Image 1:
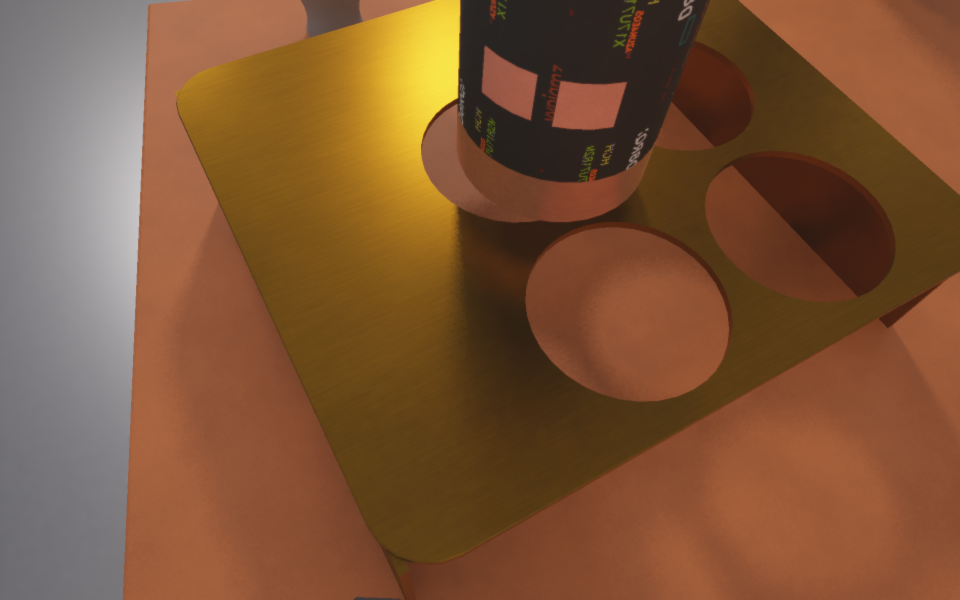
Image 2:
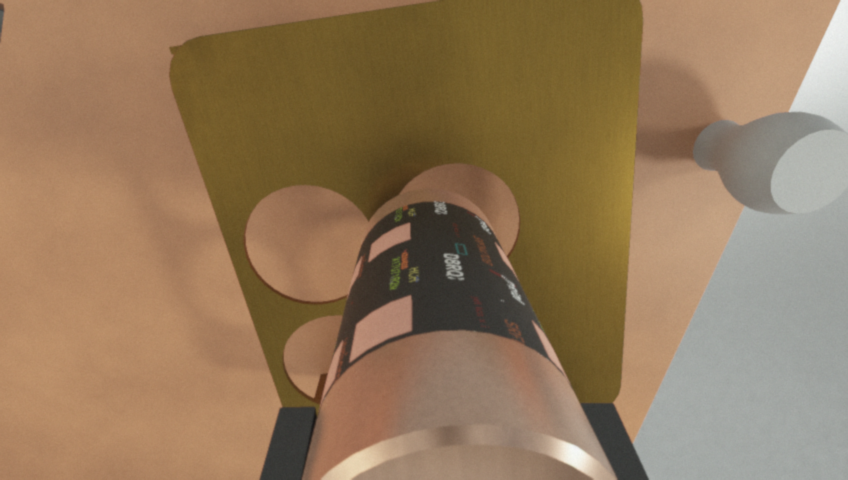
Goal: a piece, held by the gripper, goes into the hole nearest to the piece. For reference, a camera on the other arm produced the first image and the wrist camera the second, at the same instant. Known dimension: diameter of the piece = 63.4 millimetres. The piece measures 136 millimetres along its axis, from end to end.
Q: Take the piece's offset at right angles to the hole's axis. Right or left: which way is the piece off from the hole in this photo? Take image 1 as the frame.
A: It's off to the right.
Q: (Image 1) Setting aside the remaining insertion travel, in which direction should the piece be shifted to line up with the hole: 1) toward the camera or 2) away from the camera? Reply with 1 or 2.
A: 2
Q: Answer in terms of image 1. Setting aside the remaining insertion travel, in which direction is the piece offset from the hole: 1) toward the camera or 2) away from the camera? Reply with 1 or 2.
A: 1
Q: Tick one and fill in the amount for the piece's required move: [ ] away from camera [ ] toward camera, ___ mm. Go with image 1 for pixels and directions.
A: Away from camera, 8 mm
